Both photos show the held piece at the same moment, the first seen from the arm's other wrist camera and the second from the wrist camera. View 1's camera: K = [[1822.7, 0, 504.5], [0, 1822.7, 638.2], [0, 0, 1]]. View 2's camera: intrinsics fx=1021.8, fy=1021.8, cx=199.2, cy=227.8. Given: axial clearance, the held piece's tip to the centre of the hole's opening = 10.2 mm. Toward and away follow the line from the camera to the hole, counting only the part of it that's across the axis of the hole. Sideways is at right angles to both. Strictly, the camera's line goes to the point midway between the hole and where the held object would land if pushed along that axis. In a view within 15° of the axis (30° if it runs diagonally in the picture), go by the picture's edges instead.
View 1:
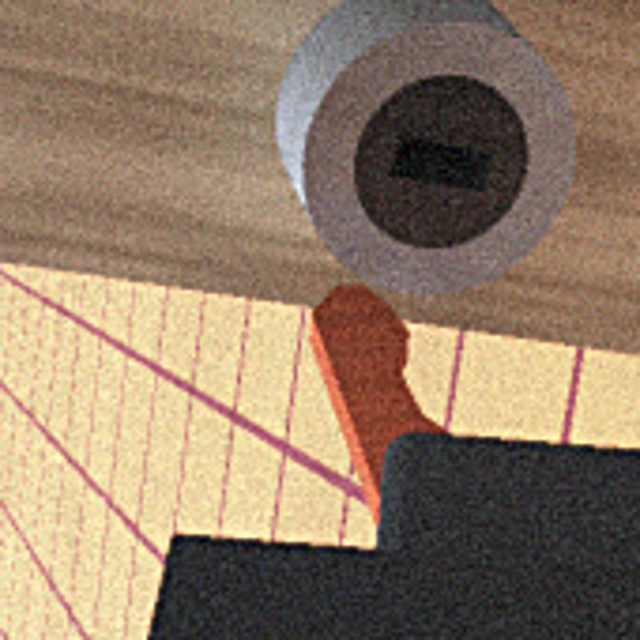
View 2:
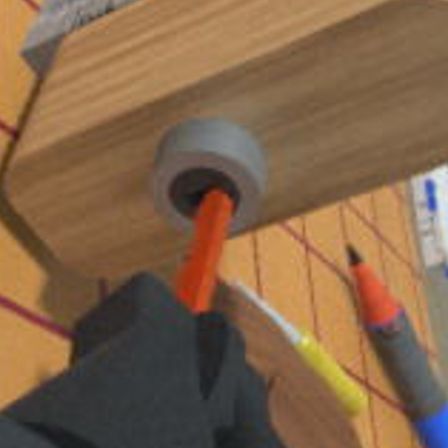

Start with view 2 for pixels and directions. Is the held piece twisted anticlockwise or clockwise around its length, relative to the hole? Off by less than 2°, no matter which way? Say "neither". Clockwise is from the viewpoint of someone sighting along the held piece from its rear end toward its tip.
anticlockwise
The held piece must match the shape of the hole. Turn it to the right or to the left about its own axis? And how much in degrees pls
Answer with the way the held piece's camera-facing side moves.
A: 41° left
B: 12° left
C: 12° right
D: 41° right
C
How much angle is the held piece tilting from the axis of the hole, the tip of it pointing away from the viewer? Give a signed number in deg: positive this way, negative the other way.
3
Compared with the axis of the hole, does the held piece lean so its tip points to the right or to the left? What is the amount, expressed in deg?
3° right
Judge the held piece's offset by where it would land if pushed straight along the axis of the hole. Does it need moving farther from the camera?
Yes.
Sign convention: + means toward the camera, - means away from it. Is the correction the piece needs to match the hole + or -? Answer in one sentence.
The correction is -.
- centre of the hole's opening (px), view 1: [442, 164]
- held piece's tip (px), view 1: [349, 299]
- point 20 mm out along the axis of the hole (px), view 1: [530, 294]
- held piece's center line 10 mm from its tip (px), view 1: [383, 385]
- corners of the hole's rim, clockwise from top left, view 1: [399, 135], [494, 153], [482, 192], [389, 175]
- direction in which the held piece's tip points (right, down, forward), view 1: [-0.26, -0.64, 0.73]
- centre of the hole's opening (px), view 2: [204, 195]
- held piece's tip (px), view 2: [216, 195]
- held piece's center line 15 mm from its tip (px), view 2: [200, 258]
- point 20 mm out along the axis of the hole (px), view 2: [188, 280]
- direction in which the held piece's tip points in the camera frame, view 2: [0.17, -0.62, 0.77]
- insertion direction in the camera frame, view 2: [0.13, -0.67, 0.73]
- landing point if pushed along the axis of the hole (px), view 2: [224, 154]
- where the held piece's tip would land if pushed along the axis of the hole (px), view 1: [315, 233]
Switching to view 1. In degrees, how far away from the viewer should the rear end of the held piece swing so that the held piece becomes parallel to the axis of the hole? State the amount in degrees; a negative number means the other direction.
-3
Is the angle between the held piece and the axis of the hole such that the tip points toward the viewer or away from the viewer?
toward
